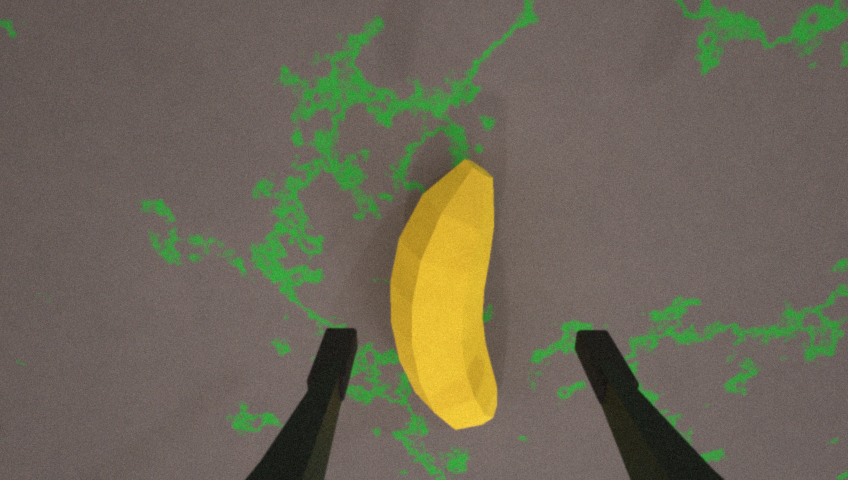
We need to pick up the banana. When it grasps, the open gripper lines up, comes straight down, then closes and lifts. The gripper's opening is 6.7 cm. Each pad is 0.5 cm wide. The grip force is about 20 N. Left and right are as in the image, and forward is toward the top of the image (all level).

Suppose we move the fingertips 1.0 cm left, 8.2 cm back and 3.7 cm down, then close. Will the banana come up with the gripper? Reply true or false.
false

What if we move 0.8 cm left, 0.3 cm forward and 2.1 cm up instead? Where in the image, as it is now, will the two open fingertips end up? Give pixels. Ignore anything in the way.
(315, 372) and (568, 375)

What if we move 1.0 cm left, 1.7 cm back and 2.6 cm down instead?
(345, 335) and (524, 337)

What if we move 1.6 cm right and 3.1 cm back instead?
(409, 415) and (611, 418)

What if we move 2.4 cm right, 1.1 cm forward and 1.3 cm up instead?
(436, 331) and (684, 334)

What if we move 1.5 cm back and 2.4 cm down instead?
(369, 332) and (551, 334)
